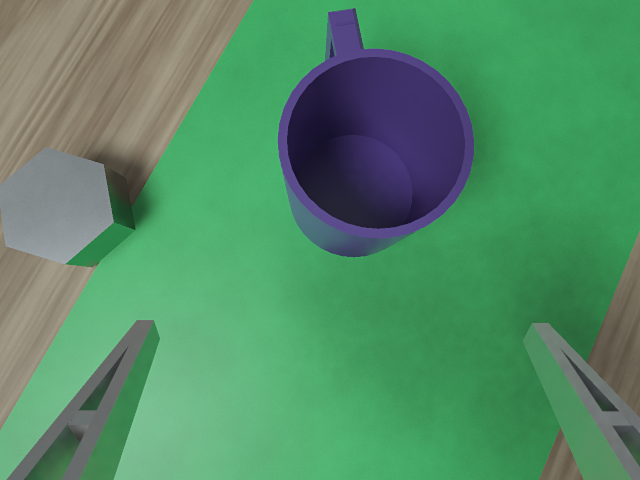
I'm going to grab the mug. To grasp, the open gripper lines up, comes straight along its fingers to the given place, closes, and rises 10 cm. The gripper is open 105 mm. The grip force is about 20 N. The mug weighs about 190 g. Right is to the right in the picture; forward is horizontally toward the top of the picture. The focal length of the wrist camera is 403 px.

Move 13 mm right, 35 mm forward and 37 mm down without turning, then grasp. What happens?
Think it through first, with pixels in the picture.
Open fingertips: [231, 227] and [502, 231]
Their height above the table: 73 mm
Way in: clear.
The fingers overlap it by 9 mm from their tips.
They meet a corner or a slope.
That's too steep for friction to hold.
Answer: It slips out as the fingers close.
